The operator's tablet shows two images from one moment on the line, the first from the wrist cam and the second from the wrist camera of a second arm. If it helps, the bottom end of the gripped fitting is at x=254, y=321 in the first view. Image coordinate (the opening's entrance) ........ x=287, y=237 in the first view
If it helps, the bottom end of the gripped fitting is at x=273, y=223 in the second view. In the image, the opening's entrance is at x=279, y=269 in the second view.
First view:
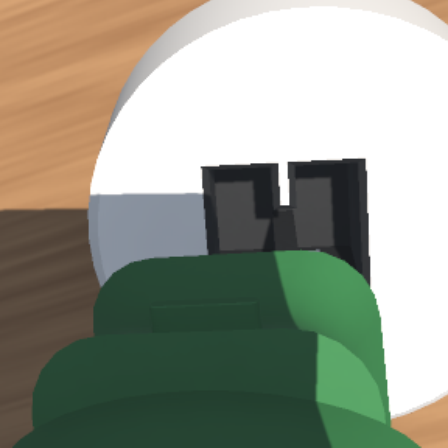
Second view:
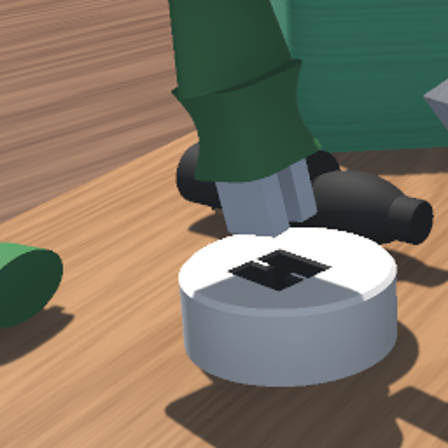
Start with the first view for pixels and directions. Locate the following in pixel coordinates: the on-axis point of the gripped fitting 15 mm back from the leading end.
x=238, y=378

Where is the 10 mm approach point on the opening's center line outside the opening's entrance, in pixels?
x=291, y=277

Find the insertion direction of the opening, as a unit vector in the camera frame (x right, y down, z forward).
[0.12, -0.27, 0.96]

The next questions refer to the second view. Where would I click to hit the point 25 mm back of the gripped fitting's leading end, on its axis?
x=247, y=117

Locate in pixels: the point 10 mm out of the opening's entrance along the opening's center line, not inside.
x=277, y=229

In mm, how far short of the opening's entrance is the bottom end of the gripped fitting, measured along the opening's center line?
13.4 mm

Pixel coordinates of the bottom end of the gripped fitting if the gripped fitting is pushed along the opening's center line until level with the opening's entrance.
x=276, y=278

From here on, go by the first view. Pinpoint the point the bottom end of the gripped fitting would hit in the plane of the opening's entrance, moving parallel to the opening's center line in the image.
x=252, y=263

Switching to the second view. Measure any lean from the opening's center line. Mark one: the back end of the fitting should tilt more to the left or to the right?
right

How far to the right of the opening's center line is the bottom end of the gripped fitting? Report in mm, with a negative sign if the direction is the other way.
-0.8

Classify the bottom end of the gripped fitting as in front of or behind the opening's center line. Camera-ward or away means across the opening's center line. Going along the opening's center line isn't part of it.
in front

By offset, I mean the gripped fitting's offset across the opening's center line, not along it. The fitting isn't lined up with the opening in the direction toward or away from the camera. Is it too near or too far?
Too near

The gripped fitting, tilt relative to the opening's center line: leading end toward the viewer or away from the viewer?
toward

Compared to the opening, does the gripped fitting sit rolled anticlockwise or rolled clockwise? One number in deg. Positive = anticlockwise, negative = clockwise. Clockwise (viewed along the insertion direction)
+3
